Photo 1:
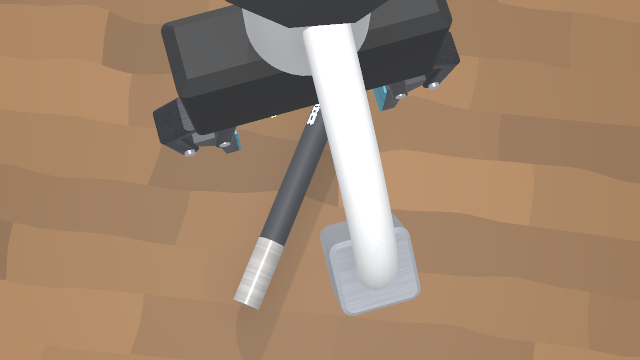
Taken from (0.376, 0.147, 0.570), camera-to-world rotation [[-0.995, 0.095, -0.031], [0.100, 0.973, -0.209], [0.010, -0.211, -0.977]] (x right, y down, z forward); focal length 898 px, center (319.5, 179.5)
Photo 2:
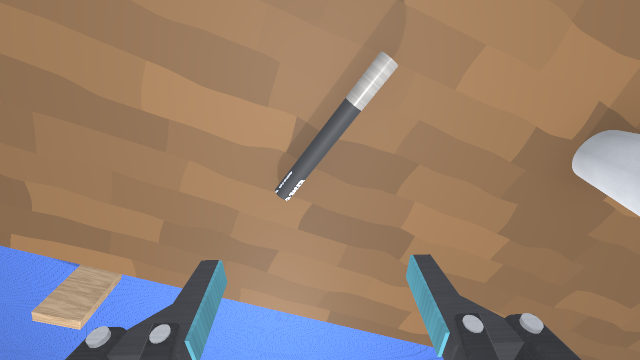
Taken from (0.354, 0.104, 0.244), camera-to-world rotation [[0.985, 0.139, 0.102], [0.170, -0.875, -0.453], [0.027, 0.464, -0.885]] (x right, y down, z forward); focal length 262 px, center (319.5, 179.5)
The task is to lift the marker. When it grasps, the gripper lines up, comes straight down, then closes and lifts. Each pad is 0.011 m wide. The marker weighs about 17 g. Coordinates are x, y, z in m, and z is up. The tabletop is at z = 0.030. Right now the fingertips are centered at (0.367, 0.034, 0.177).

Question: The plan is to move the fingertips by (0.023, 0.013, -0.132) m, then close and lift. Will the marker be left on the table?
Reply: Yes.

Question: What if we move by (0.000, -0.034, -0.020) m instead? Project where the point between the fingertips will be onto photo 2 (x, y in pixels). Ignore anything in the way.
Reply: (304, 287)

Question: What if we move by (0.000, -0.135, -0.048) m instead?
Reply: (286, 349)

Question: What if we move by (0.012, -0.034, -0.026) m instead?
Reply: (327, 280)

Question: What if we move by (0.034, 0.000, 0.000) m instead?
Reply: (406, 278)
